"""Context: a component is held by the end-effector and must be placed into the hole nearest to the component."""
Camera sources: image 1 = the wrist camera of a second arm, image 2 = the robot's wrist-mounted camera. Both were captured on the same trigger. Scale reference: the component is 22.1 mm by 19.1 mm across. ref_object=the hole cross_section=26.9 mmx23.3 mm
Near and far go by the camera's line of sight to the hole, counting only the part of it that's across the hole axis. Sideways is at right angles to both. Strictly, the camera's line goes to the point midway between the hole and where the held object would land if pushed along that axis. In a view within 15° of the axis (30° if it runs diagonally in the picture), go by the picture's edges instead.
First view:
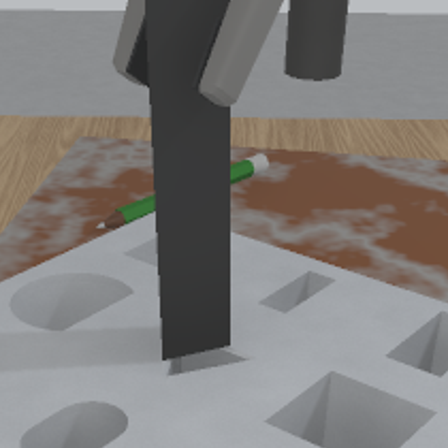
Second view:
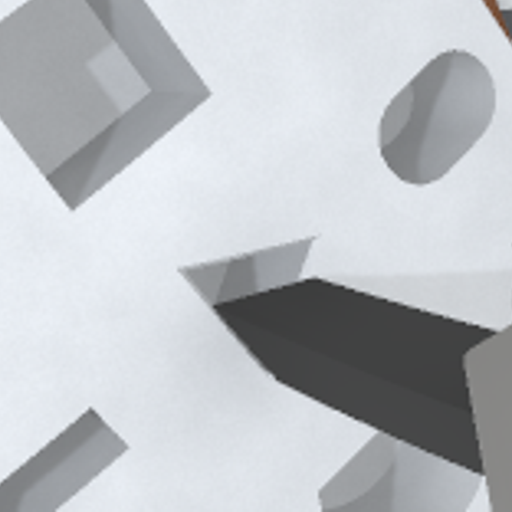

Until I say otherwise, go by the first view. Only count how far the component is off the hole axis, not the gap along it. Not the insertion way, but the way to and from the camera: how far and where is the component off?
4.9 mm too far from the camera
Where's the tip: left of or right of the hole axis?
left
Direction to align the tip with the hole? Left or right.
right
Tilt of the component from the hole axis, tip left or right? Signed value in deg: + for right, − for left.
2
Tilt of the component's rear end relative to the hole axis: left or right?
left
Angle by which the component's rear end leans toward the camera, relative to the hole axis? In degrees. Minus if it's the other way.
-1
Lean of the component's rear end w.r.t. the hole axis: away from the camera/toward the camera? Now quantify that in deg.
1 deg away
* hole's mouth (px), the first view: [199, 353]
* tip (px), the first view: [189, 343]
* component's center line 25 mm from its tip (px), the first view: [186, 267]
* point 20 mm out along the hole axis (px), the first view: [200, 293]
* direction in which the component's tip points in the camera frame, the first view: [0.02, 0.80, 0.60]
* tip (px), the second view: [268, 322]
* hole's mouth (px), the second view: [257, 295]
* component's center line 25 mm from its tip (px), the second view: [339, 351]
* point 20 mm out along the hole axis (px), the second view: [309, 314]
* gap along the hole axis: 0.5 mm
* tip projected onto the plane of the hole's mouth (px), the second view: [267, 321]
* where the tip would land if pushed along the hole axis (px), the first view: [189, 345]
